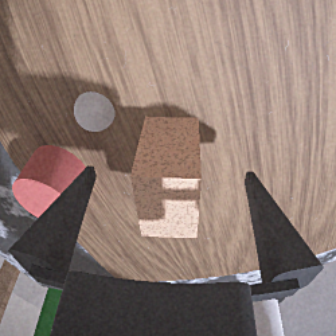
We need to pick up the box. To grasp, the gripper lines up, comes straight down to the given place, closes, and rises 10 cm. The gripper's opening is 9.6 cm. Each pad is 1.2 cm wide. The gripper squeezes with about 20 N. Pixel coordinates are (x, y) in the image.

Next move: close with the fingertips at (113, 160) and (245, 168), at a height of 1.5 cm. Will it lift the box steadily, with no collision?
Yes
